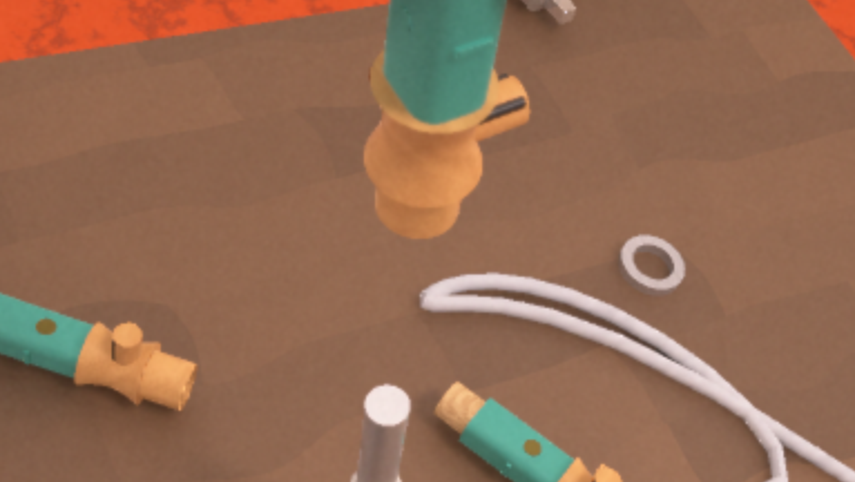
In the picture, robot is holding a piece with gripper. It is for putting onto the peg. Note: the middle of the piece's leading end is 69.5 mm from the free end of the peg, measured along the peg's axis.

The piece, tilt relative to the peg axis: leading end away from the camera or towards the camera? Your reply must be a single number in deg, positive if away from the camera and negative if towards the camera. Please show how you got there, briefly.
If it were straight, the piece would be seen about 37° from end-on
It's seen about 37° from end-on
Its rear end leans 37 - 37 = 0°
Final answer: 0
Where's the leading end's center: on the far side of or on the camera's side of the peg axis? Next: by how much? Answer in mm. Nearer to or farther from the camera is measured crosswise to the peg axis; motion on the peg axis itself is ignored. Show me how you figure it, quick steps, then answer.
Leading end at (416, 205), peg at (387, 405)
Gap along the axis ≈ 69.5 mm
Pushed straight on, it lands at (387, 405)
Its miss has a component of 0.1 px towards the camera
Scale that way ≈ 4.27 px/mm
Offset = 0.1 / 4.27 = 0.0 mm
Final answer: 0.0 mm
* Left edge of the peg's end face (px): (365, 401)
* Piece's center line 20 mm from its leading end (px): (429, 122)
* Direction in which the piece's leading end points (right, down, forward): [-0.12, 0.48, 0.87]
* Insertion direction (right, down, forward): [-0.12, 0.48, 0.87]
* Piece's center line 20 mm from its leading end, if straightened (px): (428, 122)
